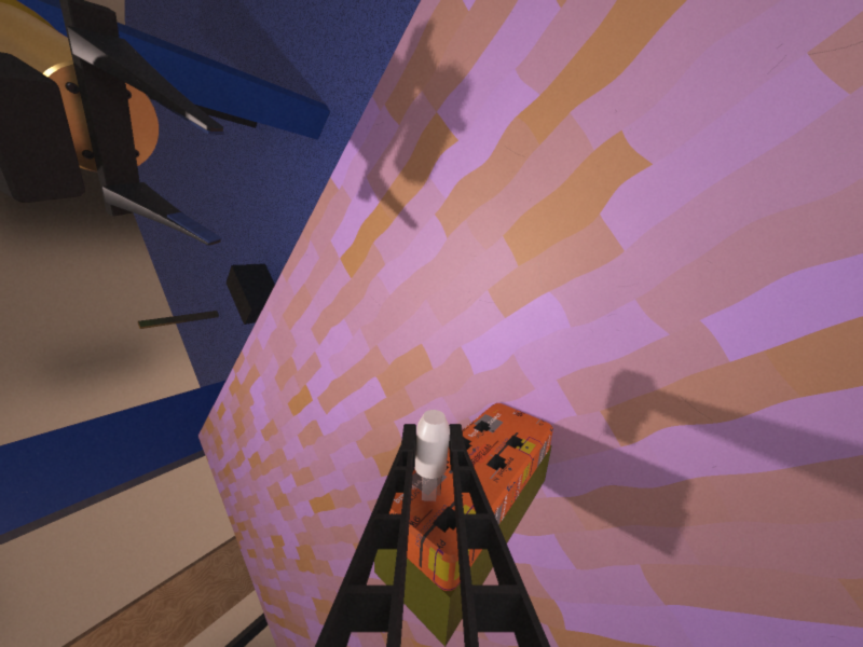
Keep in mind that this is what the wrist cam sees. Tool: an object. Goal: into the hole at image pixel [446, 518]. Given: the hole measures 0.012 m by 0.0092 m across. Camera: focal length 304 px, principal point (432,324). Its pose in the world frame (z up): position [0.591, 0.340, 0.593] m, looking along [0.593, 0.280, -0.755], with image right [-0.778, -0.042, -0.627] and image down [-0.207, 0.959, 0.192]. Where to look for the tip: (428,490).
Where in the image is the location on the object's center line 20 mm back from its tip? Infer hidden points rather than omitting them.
(431,456)

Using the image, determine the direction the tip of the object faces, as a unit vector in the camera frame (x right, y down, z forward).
[-0.06, 0.95, 0.30]

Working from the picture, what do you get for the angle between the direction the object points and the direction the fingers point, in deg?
93

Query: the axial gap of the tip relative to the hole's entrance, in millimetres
6.0

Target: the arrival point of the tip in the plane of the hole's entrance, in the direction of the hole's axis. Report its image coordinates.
(428,500)

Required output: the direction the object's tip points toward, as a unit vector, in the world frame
[0.03, 1.00, 0.00]

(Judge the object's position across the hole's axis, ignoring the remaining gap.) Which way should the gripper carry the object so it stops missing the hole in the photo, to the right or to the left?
It should carry it to the right.

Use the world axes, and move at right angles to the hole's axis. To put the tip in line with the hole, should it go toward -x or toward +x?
-x

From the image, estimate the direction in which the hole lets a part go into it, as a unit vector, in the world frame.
[0.01, 1.00, 0.00]

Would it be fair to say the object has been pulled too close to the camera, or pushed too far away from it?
pushed

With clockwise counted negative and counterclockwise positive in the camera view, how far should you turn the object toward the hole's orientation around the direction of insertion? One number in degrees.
-39°

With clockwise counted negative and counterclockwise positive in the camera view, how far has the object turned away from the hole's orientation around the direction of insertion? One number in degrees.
+39°

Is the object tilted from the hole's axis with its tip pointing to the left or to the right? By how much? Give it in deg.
1 degree left

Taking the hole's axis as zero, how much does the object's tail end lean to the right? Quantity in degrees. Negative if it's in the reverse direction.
1

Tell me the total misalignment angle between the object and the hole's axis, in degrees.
1
